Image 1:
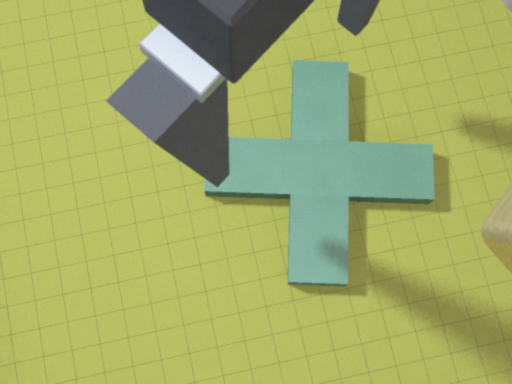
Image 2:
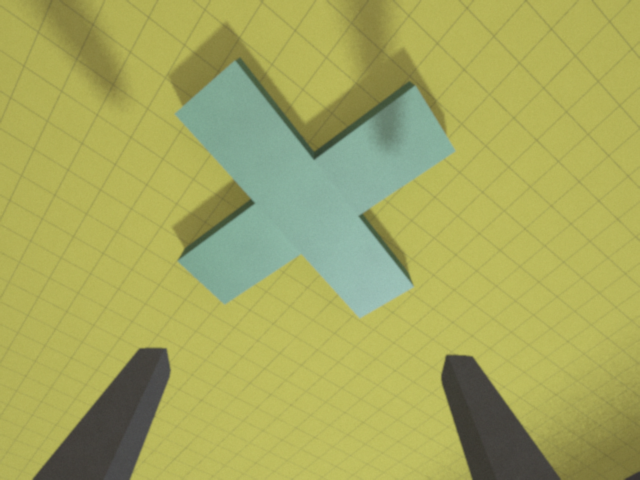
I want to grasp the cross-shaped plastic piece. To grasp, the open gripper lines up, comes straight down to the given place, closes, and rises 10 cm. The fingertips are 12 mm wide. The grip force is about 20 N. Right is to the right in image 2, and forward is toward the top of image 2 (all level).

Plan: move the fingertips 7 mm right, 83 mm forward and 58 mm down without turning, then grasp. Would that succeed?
No
